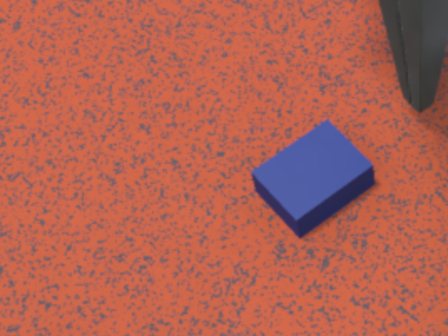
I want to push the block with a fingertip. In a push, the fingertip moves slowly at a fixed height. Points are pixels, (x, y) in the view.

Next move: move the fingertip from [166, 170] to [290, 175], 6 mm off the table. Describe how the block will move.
It slides, and turns counterclockwise by about 15° (seen from above).
